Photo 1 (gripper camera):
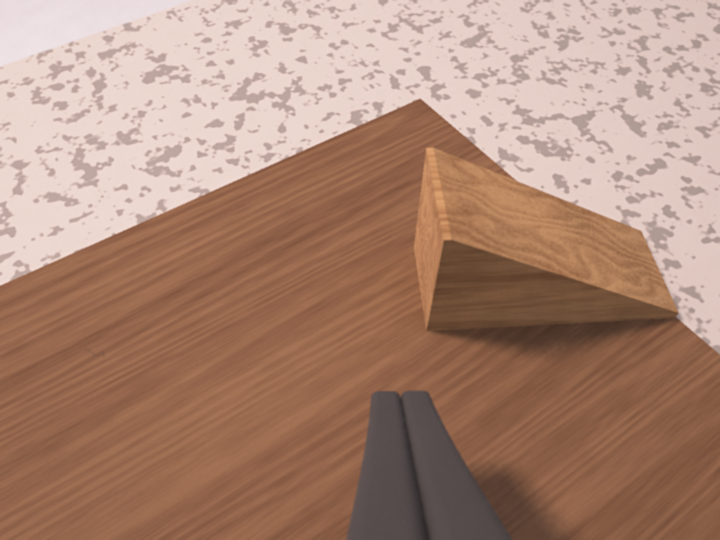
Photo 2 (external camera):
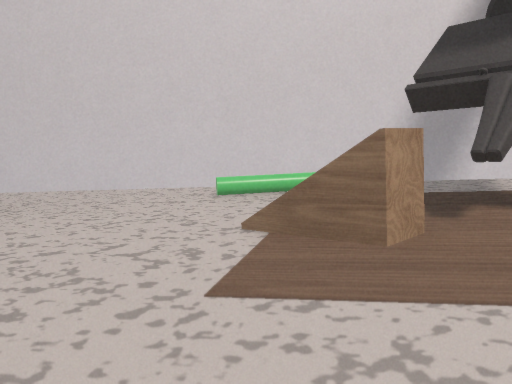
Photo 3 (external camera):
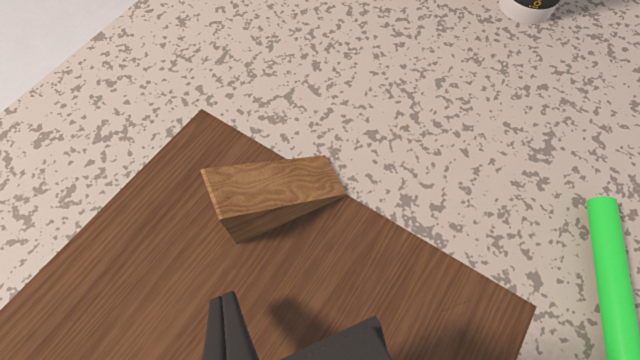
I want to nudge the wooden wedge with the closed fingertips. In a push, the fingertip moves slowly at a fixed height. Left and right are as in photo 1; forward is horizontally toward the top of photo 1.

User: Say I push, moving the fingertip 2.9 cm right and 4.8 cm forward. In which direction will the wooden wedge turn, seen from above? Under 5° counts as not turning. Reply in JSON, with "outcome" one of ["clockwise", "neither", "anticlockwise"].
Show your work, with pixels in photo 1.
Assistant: The push goes from (400, 403) to (495, 239).
In photo 1, it goes mostly up.
The center of mass is at (514, 254). Projected to the push's height, it's at (526, 221).
The push's line passes left of the center of mass.
Pushing up, left of the center of mass, turns it clockwise.
Answer: {"outcome": "clockwise"}
